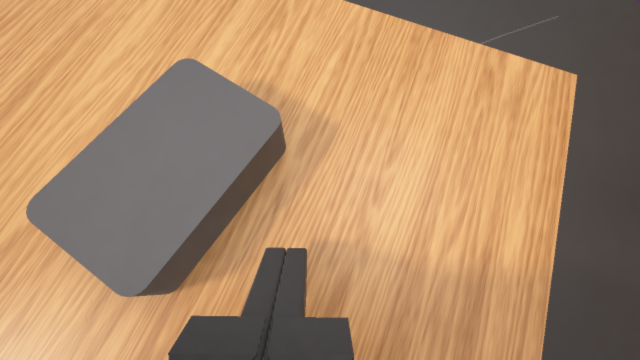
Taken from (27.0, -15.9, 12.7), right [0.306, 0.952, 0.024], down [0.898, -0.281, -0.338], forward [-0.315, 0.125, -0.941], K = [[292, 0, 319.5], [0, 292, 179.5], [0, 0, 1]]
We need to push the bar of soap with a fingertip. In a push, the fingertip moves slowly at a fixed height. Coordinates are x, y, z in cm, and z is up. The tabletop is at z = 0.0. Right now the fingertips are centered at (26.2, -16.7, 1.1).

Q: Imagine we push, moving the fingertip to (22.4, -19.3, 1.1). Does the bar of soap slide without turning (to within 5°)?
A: Yes

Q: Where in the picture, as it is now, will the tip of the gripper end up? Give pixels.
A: (200, 196)

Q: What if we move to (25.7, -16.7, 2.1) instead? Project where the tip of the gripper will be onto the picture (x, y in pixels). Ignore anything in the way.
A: (279, 252)
